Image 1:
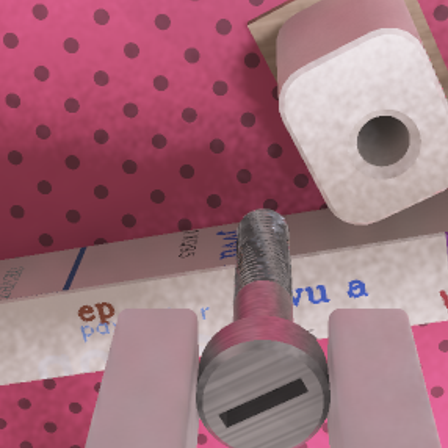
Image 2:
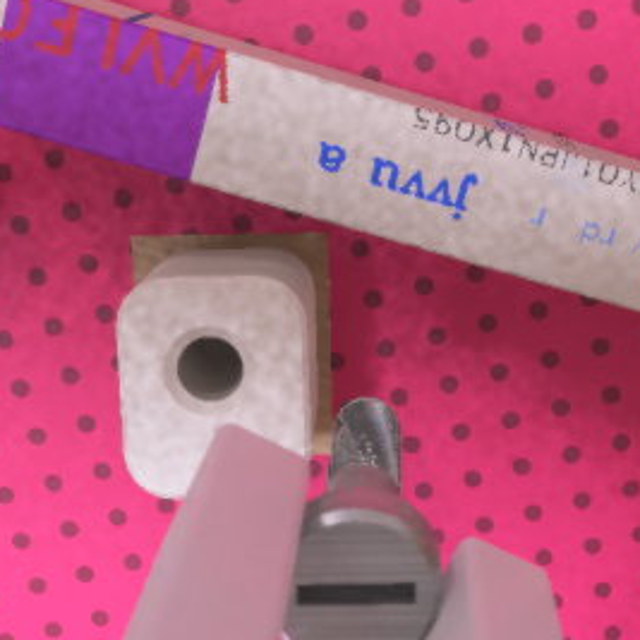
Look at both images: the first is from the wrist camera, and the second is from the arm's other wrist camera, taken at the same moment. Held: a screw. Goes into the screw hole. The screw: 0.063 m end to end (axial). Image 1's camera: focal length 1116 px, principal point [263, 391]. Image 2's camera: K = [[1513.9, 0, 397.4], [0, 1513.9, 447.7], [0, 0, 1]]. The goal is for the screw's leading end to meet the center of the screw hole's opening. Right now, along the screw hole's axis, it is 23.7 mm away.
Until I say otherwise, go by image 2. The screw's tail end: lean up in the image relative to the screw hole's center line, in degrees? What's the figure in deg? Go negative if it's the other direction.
-3
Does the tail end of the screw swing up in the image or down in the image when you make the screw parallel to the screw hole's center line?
Up
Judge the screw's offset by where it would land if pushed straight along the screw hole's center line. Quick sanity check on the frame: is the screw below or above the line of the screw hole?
Below
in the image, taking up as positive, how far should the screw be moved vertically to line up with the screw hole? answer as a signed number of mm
+3.9 mm
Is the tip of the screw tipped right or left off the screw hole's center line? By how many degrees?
Right, 1°
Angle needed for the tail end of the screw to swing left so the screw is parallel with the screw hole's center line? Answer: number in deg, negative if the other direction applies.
-1
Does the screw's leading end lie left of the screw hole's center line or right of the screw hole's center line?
Right
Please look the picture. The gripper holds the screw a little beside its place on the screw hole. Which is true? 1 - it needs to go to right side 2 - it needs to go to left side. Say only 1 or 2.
2
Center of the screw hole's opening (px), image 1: [384, 145]
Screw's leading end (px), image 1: [263, 232]
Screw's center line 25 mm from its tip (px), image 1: [263, 288]
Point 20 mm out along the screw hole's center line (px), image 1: [394, 184]
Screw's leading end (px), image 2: [367, 428]
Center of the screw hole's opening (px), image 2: [209, 371]
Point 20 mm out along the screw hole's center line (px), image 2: [195, 397]
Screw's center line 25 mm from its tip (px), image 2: [363, 482]
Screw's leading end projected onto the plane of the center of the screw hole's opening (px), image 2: [367, 394]
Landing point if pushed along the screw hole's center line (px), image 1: [262, 181]
